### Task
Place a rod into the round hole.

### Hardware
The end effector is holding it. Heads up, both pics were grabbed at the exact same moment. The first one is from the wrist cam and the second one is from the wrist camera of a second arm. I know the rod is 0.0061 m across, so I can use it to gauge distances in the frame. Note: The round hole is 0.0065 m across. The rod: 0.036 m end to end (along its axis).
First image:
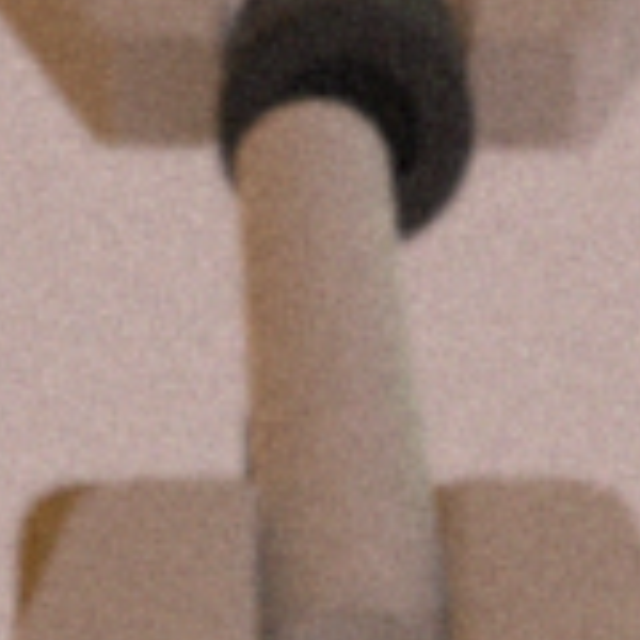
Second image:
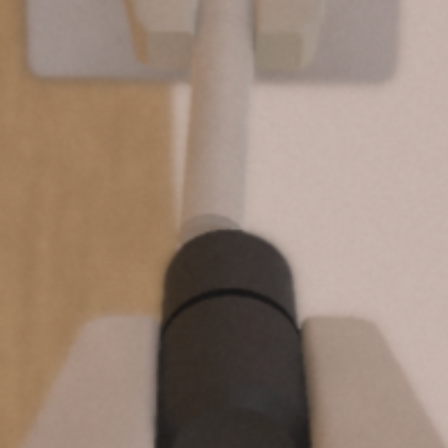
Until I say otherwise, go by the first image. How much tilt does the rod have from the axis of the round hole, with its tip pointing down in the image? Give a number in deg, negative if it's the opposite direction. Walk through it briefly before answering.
Tip at [310, 165]
30 mm back along its center line: [350, 566]
If it were straight, that would be at [306, 340]
The difference has a component of 234.8 px down in the image
At about 29.82 px/mm, that's 234.8 / 29.82 = 7.9 mm
Its tail end leans asin(7.9 / 30) = 15° that way, so its tip points up in the image
=> -15

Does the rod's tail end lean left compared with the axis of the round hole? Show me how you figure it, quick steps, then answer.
Tip at [310, 165]
30 mm back along its center line: [350, 566]
If it were straight, that would be at [306, 340]
The difference has a component of 45.0 px right
At about 30.89 px/mm, that's 45.0 / 30.89 = 1.5 mm
Its tail end leans asin(1.5 / 30) = 3° that way, so its tip points left
=> no
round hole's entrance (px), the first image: [345, 130]
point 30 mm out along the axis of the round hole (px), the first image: [349, 286]
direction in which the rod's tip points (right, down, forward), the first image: [-0.04, -0.56, 0.83]
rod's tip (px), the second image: [210, 244]
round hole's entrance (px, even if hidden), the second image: [228, 285]
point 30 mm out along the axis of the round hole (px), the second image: [224, 137]
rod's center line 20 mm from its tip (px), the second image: [220, 101]
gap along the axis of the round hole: 6.9 mm
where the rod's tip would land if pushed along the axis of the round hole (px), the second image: [211, 283]
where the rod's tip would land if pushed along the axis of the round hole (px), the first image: [311, 135]

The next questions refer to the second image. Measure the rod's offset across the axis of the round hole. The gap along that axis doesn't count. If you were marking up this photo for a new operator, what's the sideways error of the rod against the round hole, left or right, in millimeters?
Left, 1.4 mm

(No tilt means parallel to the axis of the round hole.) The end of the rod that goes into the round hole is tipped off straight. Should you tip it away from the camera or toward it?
toward

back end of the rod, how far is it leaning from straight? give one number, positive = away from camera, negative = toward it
-15°
